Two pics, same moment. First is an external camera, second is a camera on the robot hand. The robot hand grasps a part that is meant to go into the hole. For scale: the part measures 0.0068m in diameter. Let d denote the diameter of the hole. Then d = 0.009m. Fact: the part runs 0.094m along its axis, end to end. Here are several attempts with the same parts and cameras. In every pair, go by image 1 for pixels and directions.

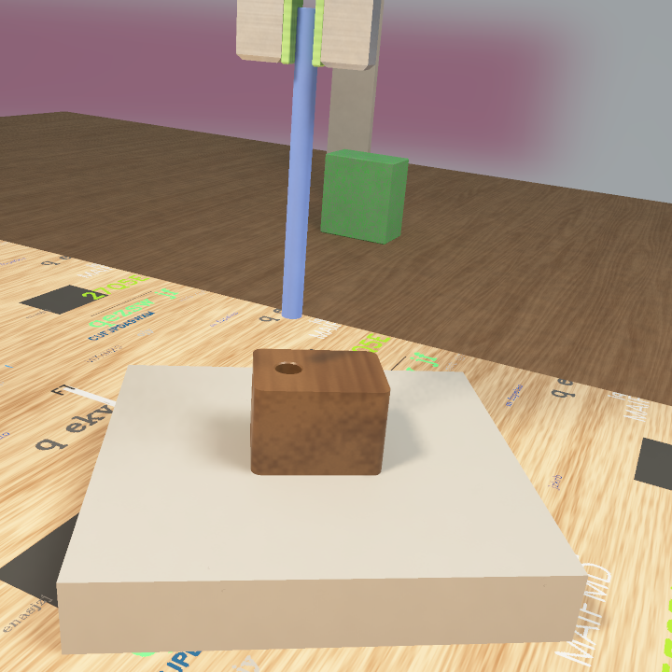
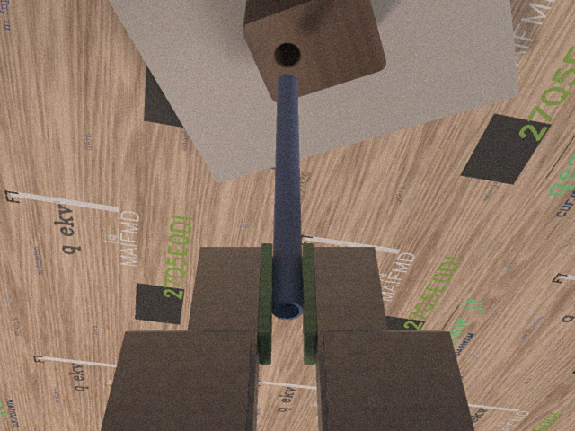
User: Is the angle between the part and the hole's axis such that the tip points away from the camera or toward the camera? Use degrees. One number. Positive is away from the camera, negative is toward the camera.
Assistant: 0.0
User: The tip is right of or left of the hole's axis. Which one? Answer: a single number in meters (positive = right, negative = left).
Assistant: 0.000
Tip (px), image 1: [291, 315]

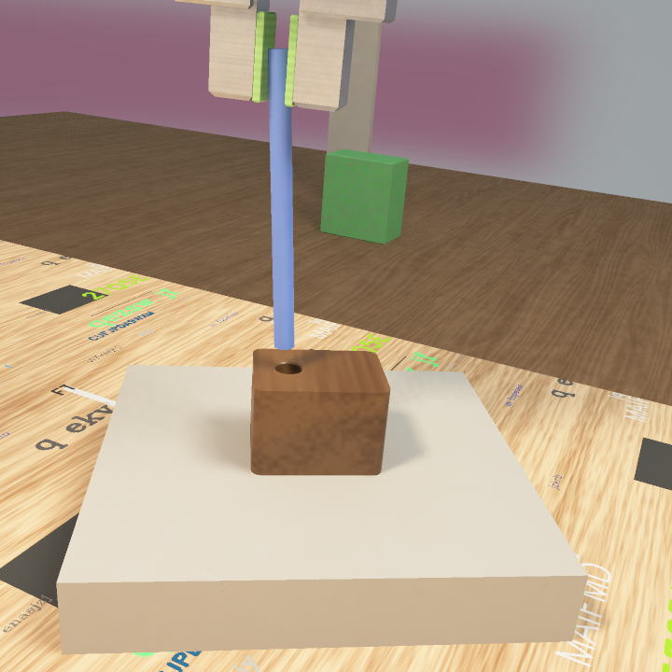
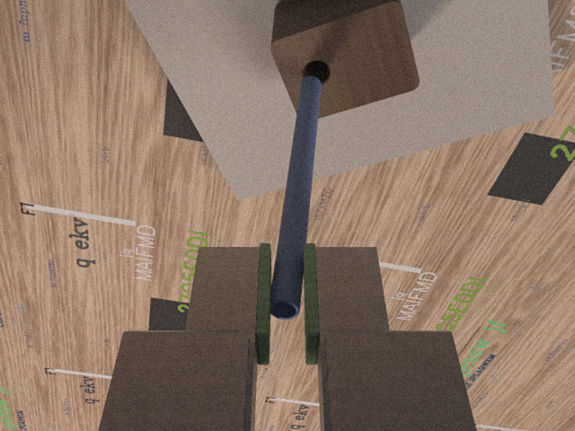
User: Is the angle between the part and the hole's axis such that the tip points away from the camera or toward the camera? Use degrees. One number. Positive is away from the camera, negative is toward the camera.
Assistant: -1.0
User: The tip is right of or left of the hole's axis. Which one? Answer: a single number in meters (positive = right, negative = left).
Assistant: -0.002
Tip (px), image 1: [284, 346]

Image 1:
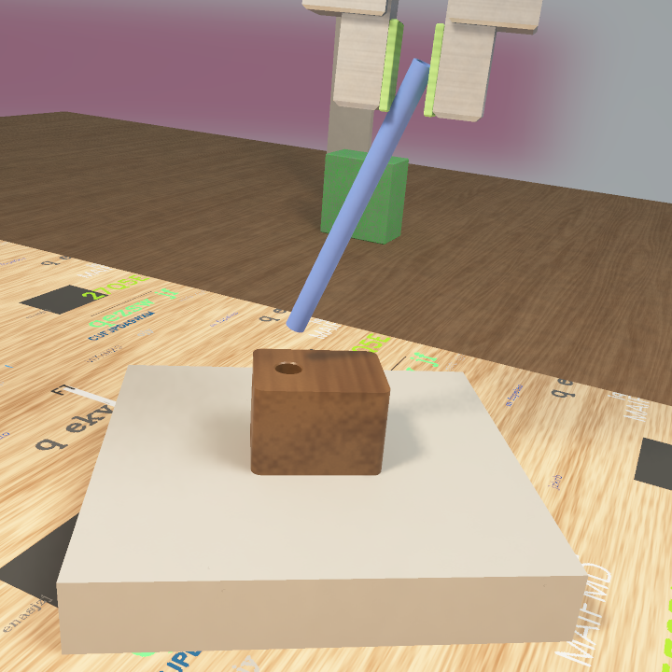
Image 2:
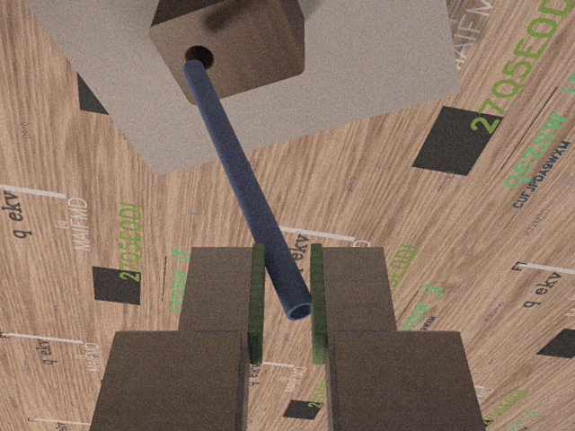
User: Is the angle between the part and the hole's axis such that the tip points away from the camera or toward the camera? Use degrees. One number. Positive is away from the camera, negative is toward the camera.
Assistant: 7.5
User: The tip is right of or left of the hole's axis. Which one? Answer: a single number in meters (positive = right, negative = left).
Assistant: 0.001
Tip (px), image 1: [295, 326]

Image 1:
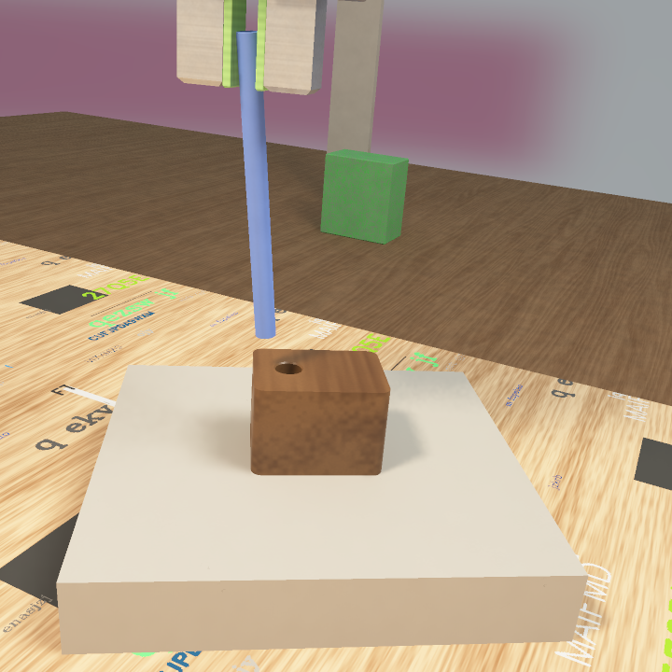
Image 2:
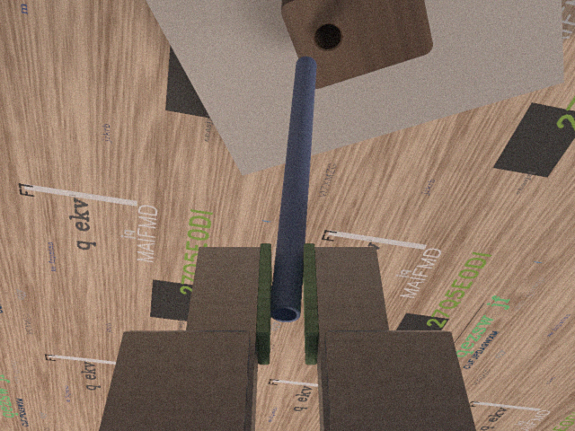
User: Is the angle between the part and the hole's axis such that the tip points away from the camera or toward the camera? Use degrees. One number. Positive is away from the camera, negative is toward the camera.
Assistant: 3.2
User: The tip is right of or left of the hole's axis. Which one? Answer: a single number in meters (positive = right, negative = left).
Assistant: -0.008
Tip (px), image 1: [265, 334]
